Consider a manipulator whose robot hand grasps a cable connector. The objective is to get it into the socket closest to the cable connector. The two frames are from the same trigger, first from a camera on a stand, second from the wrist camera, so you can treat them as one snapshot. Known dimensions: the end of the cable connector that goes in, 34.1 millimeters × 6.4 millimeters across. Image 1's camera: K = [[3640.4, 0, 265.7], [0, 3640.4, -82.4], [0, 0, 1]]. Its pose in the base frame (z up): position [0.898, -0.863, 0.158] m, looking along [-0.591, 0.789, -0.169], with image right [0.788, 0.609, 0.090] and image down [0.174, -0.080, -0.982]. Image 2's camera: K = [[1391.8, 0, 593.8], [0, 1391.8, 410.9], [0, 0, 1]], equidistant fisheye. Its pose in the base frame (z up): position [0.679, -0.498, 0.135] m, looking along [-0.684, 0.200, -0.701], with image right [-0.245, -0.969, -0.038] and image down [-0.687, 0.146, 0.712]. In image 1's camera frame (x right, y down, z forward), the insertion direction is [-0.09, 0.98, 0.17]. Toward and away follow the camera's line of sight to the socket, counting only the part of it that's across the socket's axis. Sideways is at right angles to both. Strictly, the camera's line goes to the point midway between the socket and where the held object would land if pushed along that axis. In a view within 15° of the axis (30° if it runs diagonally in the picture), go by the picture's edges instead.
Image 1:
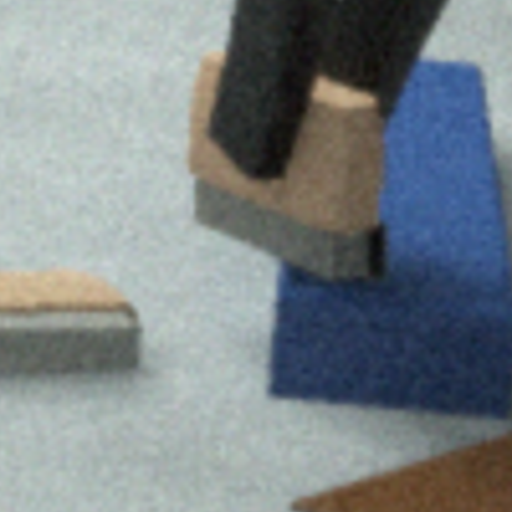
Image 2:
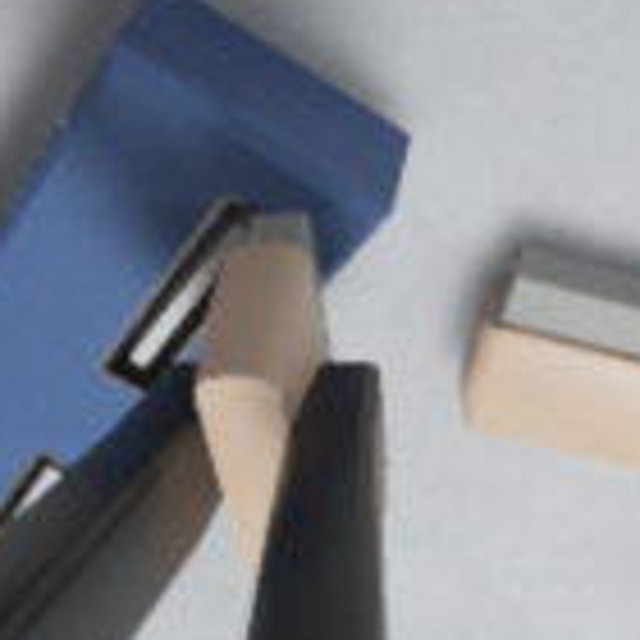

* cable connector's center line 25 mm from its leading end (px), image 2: [266, 488]
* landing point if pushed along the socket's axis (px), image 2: [302, 326]
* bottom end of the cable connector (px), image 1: [276, 248]
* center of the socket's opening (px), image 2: [184, 303]
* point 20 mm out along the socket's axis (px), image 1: [373, 120]
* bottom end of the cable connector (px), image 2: [301, 329]
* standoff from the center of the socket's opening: 0.0 cm
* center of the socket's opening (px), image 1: [361, 248]
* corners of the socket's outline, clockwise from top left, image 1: [340, 218], [382, 222], [383, 280], [338, 276]
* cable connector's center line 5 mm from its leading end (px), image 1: [278, 216]
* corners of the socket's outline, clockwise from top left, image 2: [230, 198], [281, 229], [146, 394], [101, 369]

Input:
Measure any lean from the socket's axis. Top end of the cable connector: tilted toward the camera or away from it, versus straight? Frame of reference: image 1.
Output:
Toward

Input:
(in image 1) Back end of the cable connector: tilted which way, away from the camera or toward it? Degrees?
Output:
Toward the camera, 2°
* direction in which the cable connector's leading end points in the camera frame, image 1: [-0.07, 0.98, 0.20]
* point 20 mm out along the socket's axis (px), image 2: [139, 426]

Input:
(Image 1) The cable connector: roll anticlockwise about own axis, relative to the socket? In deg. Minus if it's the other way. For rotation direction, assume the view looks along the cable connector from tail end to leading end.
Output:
40
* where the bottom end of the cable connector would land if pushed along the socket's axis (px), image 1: [276, 251]

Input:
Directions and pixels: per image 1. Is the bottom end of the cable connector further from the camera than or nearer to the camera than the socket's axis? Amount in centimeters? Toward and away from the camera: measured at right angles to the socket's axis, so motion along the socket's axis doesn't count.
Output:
nearer, 0.6 cm

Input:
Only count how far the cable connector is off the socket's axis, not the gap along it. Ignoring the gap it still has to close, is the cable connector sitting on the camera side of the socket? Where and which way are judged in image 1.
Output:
Yes

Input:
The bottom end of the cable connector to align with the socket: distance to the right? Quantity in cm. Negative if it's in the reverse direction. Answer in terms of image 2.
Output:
-1.4

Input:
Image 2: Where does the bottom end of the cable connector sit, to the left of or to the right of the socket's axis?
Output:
right
